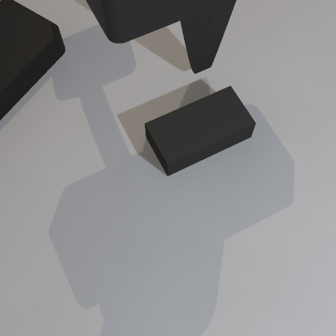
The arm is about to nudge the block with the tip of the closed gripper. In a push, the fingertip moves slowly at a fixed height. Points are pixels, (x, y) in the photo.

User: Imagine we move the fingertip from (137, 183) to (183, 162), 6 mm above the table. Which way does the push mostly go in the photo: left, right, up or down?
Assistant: right

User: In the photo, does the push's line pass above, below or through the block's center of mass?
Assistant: Below it

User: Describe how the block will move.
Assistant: It slides, and turns counterclockwise by about 10° (seen from above).
